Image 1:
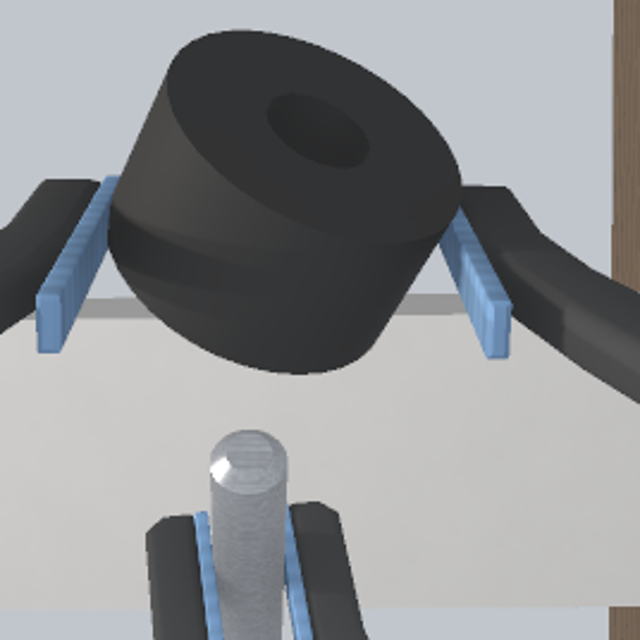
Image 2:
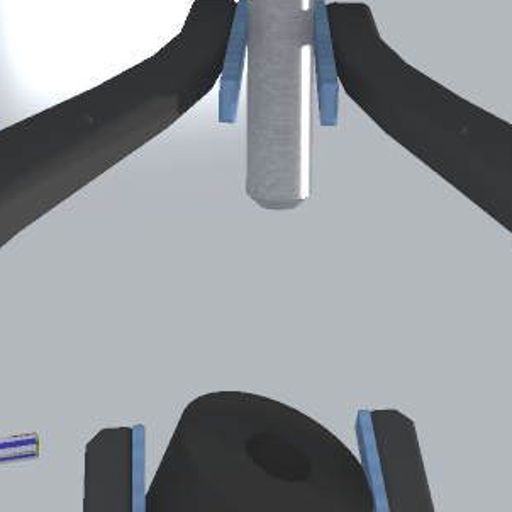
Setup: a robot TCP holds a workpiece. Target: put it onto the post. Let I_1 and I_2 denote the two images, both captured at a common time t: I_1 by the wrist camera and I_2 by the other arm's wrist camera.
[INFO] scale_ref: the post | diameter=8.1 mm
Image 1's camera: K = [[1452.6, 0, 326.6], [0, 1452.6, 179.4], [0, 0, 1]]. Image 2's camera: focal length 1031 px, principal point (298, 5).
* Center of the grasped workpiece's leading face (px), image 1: (248, 262)
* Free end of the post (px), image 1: (248, 452)
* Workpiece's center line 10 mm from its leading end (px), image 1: (293, 178)
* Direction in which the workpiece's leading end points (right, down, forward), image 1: [-0.40, 0.73, 0.55]
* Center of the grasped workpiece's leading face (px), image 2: (278, 456)
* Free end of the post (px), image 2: (278, 204)
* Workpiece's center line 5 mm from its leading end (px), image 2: (262, 490)
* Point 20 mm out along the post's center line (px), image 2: (277, 362)
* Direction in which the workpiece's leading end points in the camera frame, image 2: [0.40, -0.91, -0.13]
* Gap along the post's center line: 31.2 mm
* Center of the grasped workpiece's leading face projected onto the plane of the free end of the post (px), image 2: (281, 209)
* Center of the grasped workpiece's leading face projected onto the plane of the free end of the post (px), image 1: (247, 468)

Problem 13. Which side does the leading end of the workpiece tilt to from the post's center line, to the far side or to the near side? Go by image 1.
Near side

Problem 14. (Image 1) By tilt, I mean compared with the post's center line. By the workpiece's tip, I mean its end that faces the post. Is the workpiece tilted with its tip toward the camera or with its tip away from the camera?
It's tilted 7° with its tip toward the camera.

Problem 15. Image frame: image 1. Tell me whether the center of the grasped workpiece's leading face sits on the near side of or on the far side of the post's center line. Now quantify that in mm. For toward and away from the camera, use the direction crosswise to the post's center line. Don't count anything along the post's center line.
1.9 mm to the near side

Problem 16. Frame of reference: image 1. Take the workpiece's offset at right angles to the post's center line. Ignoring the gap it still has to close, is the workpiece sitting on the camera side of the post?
Yes

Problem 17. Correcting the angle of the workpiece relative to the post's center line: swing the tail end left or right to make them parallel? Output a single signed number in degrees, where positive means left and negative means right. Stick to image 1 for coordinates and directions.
22

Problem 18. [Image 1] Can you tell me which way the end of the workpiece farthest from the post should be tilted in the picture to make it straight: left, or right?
Left
